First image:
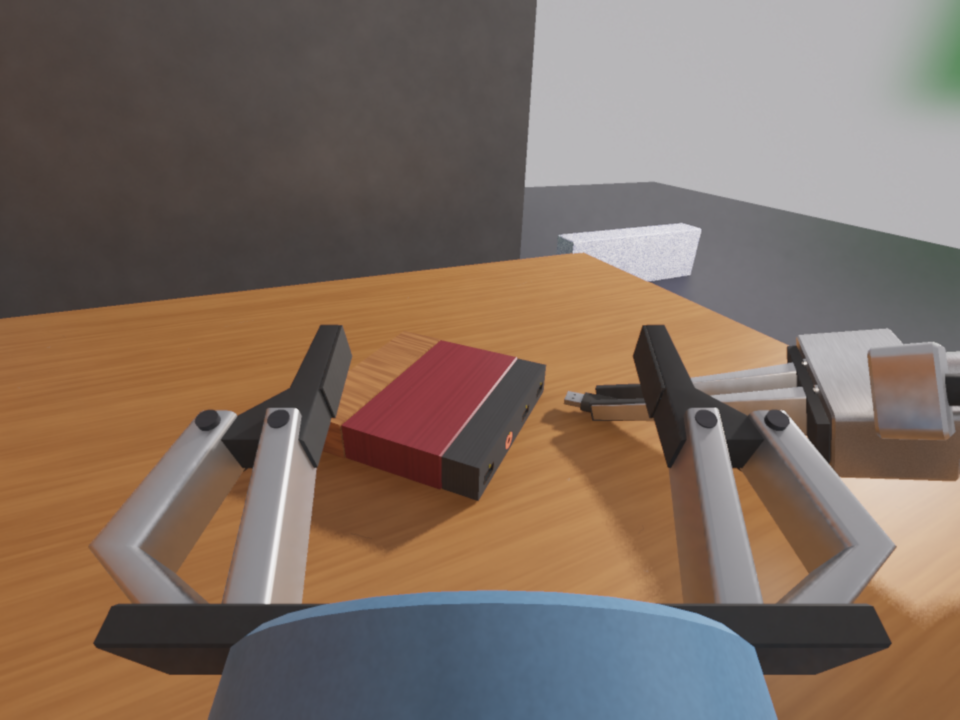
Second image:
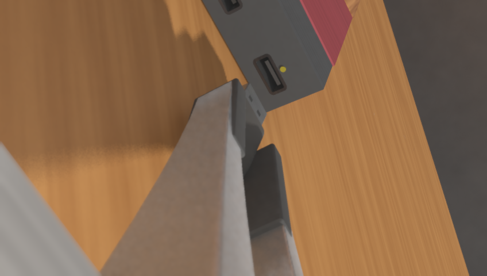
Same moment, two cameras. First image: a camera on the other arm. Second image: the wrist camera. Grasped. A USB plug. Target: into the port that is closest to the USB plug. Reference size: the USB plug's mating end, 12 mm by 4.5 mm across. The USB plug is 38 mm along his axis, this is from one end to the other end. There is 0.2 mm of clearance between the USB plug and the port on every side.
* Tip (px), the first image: (565, 397)
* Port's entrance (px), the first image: (539, 389)
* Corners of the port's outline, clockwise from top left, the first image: (542, 382), (541, 388), (536, 397), (537, 391)
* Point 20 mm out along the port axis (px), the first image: (566, 396)
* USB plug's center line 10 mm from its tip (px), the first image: (579, 400)
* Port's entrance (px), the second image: (270, 74)
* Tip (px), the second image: (252, 100)
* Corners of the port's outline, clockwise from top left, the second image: (255, 61), (267, 56), (284, 87), (272, 92)
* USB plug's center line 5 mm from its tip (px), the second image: (248, 107)
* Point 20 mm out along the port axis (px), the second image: (255, 98)
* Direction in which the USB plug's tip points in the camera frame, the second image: [0.24, -0.47, 0.85]
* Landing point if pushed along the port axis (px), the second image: (267, 77)
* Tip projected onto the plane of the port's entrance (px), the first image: (539, 391)
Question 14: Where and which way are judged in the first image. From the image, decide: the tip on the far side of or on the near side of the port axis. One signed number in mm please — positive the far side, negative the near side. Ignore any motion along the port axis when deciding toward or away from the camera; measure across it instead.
1.2
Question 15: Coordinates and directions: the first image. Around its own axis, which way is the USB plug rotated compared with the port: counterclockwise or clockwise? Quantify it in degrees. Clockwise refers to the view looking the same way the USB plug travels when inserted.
1° clockwise
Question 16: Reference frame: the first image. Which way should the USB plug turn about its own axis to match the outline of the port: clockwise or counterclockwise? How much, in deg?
1° counterclockwise
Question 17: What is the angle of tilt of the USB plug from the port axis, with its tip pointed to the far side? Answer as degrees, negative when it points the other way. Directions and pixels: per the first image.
0
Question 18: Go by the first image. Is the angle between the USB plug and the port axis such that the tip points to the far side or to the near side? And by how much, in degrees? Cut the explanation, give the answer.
0°
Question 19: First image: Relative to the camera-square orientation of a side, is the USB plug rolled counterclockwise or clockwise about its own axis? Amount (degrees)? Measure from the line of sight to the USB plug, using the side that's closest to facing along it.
Can't tell exactly from this view: somewhere between 10° counterclockwise and 38° counterclockwise. A closer look or another angle would help.
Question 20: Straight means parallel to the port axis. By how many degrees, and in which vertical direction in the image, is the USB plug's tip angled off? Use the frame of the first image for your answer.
2° down
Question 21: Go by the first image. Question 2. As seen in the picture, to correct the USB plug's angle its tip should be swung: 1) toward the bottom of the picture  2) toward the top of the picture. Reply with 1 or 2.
2
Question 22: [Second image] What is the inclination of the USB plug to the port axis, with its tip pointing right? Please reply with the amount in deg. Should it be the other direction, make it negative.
-2
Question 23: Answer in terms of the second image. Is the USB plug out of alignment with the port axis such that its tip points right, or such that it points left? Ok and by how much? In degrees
2° left
